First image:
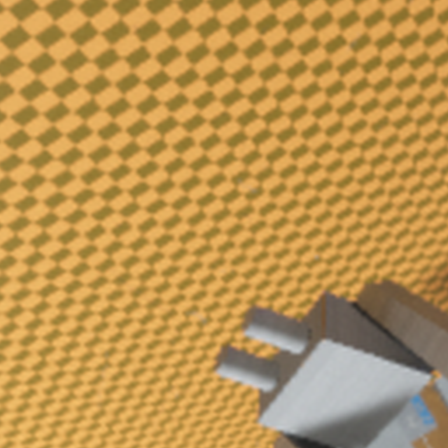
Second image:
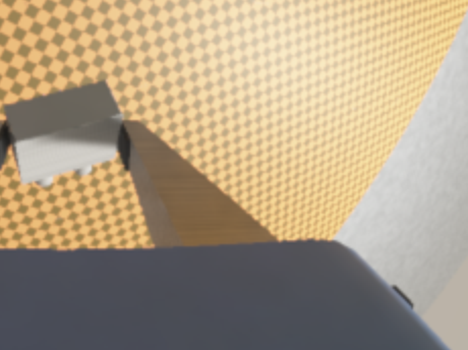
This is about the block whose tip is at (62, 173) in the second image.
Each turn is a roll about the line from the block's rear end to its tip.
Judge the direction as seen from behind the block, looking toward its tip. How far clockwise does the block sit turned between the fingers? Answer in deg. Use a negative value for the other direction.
-18

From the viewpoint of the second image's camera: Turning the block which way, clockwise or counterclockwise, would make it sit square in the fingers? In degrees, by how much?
18° clockwise
